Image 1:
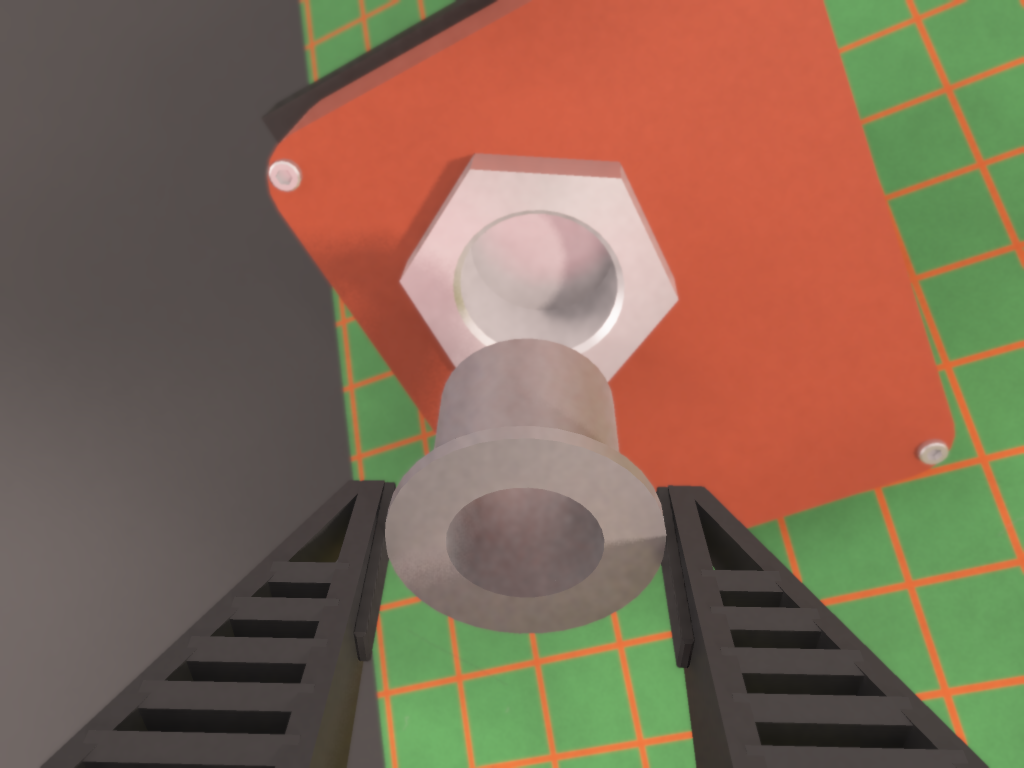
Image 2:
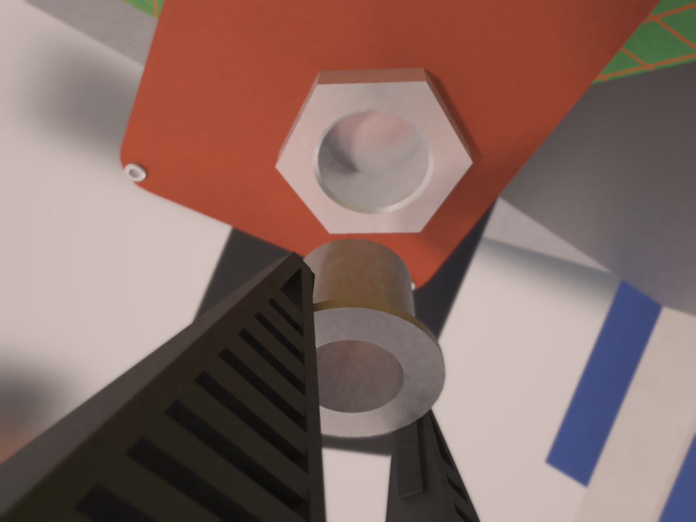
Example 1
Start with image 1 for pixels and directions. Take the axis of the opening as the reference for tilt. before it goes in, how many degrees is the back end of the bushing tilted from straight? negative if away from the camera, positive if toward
-2.5°
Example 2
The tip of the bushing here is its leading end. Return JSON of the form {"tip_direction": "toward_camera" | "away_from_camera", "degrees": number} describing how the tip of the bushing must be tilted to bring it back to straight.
{"tip_direction": "away_from_camera", "degrees": 2.5}
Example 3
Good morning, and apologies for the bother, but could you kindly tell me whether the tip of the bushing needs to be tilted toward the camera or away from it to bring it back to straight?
Away
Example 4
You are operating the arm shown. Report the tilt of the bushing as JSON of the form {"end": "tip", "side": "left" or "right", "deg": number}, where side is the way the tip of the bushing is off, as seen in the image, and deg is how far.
{"end": "tip", "side": "left", "deg": 2.7}
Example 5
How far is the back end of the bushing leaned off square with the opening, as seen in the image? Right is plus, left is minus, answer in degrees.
2.7°
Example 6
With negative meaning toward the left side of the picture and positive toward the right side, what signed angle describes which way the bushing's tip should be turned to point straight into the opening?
+2.7°
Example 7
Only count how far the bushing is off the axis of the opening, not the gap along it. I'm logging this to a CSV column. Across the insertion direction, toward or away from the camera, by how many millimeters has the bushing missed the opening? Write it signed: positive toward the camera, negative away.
4.4
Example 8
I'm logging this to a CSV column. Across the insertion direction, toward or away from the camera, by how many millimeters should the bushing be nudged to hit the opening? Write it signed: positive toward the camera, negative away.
-4.4
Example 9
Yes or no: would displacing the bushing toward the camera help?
No
